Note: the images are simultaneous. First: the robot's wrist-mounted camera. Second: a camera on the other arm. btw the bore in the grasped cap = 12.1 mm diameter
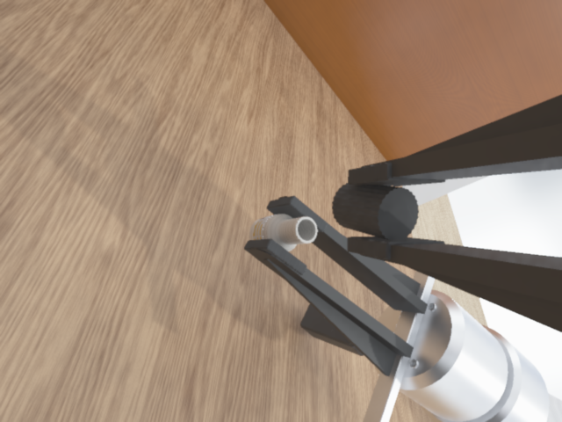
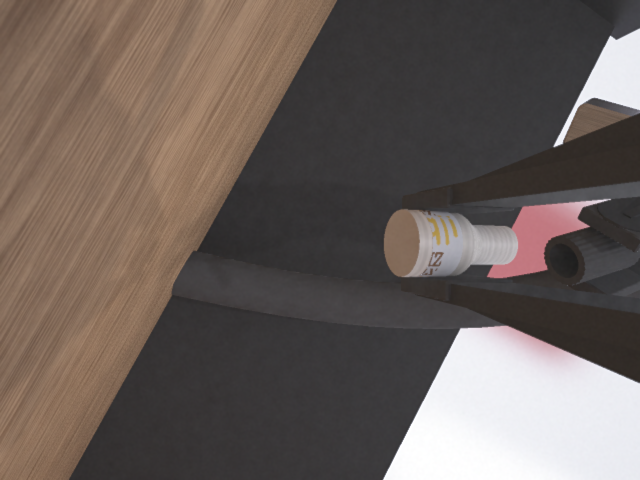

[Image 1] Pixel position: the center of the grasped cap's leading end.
[351, 205]

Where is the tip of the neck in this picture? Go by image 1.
[306, 229]

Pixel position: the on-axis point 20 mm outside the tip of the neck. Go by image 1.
[336, 225]

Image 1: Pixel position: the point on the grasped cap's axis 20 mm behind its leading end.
[389, 212]

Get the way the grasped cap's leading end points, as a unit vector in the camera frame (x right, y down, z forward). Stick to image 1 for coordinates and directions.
[-0.46, -0.14, 0.88]

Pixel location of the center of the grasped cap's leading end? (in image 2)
[563, 260]

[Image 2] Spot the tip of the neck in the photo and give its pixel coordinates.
[503, 245]

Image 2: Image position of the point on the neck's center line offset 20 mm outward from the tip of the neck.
[552, 246]

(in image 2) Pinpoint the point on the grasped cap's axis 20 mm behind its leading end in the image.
[608, 247]

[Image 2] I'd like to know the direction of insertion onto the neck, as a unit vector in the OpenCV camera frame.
[-0.93, -0.02, -0.37]

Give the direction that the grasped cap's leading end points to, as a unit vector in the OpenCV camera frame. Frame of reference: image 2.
[-0.94, 0.23, -0.27]

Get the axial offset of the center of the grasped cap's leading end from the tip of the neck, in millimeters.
30.4 mm

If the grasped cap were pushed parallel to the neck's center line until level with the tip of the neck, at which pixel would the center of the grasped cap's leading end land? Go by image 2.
[492, 260]

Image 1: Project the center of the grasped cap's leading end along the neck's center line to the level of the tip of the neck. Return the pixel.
[303, 214]

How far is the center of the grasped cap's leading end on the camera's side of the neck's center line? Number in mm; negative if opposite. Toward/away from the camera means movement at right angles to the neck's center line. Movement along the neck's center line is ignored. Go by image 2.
-4.8

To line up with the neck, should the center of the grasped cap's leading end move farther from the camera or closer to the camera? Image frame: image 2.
Closer

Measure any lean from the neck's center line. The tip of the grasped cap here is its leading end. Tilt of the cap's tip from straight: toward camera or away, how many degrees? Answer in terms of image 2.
Away, 6°

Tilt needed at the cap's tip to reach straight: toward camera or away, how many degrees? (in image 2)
Toward, 6°

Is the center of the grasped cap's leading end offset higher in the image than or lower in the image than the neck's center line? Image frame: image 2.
Lower

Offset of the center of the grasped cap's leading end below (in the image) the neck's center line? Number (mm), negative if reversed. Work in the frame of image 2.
+4.8

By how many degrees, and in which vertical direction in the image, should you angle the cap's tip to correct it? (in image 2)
14° up

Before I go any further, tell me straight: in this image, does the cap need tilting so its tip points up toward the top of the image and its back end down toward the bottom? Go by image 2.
Yes
